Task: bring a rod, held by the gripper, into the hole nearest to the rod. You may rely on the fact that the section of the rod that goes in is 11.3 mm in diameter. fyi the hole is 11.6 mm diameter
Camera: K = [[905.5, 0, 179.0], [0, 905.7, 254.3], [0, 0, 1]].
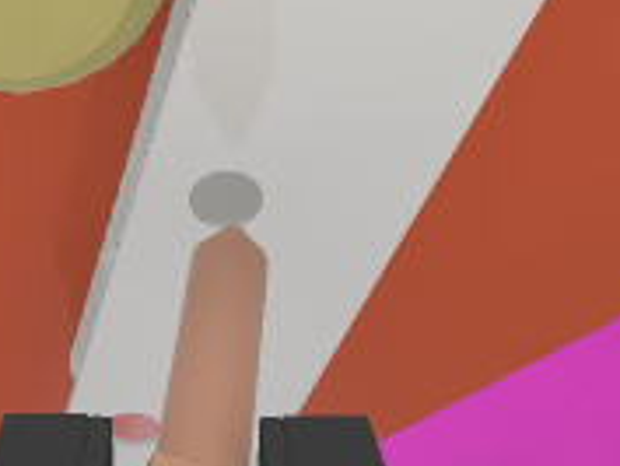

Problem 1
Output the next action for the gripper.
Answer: Swing the rod's back end 7° right, pivoting on its leading end. Shift the rod 1 mm left. Then push it straight in.
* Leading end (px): (234, 232)
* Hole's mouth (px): (225, 200)
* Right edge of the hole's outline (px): (263, 198)
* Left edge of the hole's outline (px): (189, 201)
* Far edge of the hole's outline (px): (227, 227)
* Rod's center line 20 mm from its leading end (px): (220, 331)
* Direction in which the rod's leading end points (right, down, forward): [0.14, -0.68, 0.72]
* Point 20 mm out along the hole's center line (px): (229, 291)
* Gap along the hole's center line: 8 mm
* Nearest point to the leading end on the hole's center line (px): (227, 232)
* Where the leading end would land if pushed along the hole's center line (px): (232, 200)
